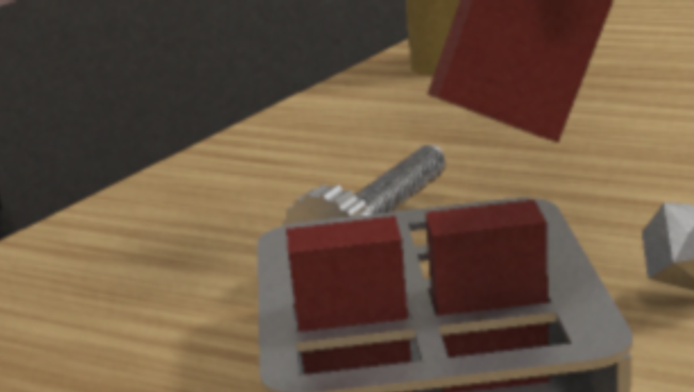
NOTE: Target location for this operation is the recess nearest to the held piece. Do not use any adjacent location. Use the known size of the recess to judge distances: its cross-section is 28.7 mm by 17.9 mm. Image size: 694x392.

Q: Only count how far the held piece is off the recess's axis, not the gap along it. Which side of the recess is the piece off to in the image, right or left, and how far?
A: Left, 0.9 mm
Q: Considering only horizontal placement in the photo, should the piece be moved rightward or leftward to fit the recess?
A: It should be moved rightward.
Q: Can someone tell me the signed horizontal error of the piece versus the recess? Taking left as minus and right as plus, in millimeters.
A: -0.9 mm
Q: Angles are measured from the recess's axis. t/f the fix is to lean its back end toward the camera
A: true
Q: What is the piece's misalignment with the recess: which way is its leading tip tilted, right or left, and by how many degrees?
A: Left, 24 degrees
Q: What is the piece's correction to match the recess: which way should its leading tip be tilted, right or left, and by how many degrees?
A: Right, 24 degrees
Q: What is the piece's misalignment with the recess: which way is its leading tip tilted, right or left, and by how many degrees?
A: Left, 24 degrees
